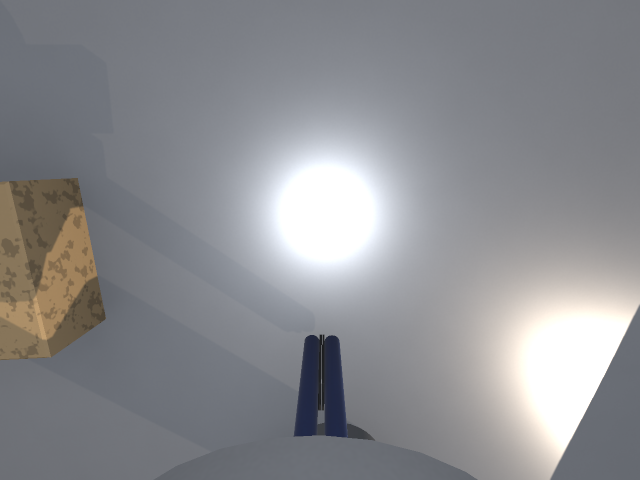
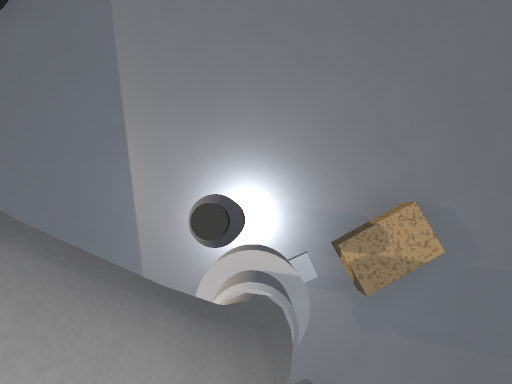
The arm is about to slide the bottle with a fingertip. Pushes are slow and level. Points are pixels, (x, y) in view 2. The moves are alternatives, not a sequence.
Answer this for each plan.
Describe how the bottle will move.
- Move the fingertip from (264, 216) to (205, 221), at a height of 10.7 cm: It starts to tip over.
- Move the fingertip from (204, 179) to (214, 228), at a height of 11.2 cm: It starts to tip over.
